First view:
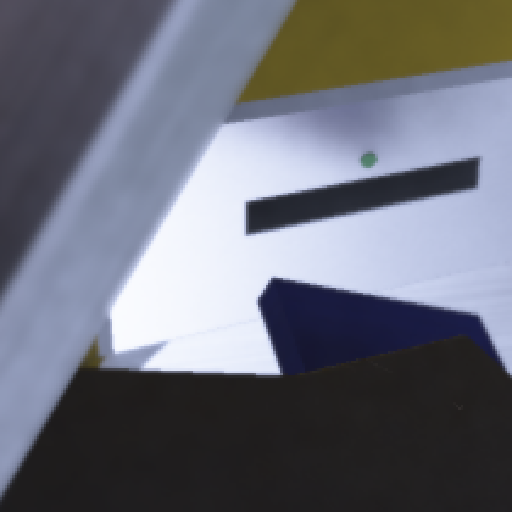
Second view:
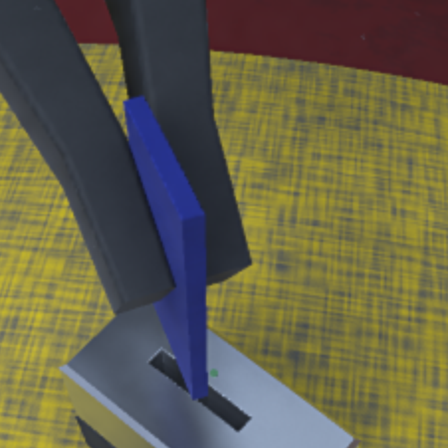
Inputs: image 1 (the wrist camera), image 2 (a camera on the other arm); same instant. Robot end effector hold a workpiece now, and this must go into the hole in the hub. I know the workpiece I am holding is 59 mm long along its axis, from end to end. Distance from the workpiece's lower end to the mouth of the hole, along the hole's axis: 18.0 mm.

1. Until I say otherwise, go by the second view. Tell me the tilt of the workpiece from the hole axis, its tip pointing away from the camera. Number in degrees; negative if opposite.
+1

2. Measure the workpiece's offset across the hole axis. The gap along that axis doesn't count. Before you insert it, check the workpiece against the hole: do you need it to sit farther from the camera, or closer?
Closer

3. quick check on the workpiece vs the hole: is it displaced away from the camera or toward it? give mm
away from the camera, 1.7 mm

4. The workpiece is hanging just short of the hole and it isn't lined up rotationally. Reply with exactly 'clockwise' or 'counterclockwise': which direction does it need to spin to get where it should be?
counterclockwise

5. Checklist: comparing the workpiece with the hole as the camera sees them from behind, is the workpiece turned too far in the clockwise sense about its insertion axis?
Yes

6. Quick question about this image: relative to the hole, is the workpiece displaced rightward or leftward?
It's displaced leftward.
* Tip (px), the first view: [373, 306]
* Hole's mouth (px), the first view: [367, 195]
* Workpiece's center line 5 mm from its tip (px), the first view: [385, 336]
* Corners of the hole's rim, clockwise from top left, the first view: [246, 202], [479, 157], [477, 188], [247, 235]
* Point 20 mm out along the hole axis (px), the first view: [415, 298]
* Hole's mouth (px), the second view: [198, 389]
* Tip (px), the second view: [178, 345]
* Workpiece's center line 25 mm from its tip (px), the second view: [172, 280]
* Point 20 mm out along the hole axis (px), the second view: [198, 347]
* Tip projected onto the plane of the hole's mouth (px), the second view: [181, 383]
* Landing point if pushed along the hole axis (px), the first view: [332, 212]

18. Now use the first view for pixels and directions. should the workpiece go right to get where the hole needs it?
yes

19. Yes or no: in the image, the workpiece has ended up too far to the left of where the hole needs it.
Yes
